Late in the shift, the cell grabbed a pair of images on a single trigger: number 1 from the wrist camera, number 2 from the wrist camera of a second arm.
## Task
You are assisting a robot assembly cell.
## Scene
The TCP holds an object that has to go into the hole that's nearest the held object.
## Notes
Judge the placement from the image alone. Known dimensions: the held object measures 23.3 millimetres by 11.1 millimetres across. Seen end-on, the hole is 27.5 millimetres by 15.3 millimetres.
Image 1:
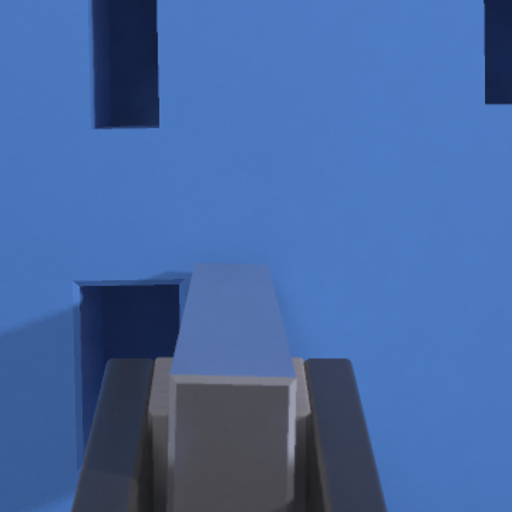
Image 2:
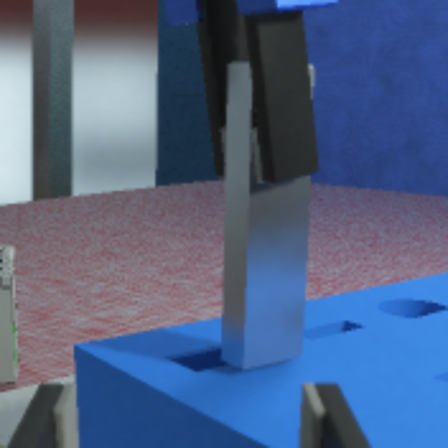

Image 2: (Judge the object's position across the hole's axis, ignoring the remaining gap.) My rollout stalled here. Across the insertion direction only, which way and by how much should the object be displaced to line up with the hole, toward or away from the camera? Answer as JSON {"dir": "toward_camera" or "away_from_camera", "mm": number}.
{"dir": "away_from_camera", "mm": 7.9}
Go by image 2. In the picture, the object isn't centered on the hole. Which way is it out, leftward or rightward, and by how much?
Rightward, 14.1 mm
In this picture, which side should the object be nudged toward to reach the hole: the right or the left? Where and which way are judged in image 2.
It should be nudged toward the left.
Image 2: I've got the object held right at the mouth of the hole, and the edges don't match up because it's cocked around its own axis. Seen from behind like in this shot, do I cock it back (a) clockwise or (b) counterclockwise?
b
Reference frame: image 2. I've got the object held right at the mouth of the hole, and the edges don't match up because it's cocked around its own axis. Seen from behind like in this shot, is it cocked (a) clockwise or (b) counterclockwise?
a
